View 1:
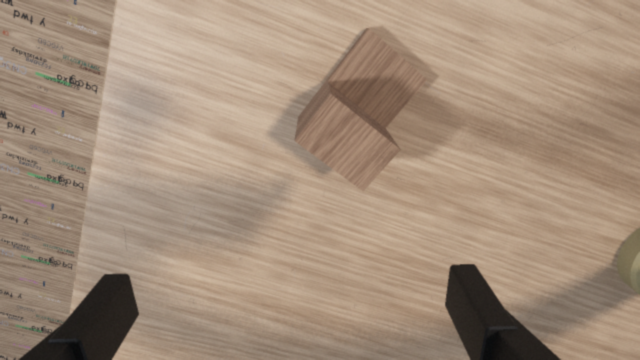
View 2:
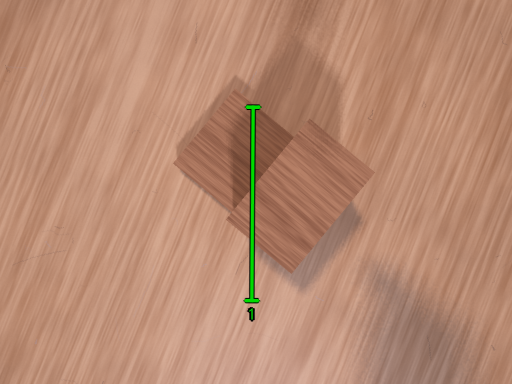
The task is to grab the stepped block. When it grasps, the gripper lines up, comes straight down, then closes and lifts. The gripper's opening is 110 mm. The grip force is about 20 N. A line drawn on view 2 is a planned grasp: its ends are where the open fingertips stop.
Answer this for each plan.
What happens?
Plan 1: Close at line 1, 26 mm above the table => It slips out as the fingers close.
